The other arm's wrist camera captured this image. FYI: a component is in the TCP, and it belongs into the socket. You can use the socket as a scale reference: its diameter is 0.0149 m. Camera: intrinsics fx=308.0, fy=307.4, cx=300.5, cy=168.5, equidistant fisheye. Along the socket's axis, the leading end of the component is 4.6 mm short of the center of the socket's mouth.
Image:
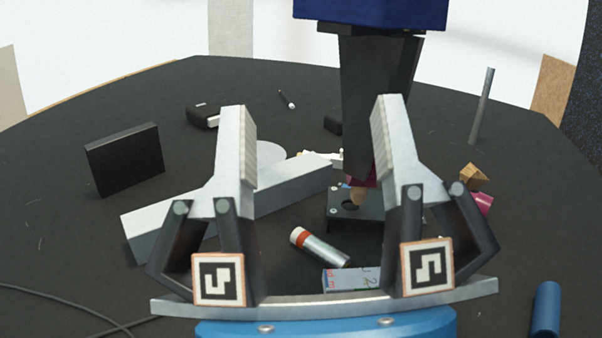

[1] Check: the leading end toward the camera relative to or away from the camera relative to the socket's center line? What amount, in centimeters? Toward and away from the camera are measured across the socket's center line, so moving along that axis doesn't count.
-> Toward, 0.2 cm
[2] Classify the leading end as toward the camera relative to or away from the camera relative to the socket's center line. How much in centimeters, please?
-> Toward, 0.2 cm
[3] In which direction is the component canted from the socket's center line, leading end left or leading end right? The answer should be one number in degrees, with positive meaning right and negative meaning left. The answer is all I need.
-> 0
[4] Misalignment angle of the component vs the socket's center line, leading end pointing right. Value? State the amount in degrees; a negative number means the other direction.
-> 0
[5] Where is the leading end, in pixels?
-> (357,202)
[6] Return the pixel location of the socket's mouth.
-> (350,204)
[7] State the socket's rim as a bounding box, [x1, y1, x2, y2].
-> [341, 199, 359, 210]
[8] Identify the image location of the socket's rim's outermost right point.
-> (359,206)
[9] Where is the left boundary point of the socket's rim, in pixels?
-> (341,203)
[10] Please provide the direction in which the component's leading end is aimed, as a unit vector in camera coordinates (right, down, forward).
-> [-0.05, 0.86, 0.51]
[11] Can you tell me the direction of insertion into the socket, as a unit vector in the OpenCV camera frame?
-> [-0.05, 0.86, 0.51]
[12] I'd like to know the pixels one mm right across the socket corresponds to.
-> 1.2
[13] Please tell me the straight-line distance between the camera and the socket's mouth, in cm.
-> 26.0 cm
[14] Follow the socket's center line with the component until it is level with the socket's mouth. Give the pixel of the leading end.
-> (356,207)
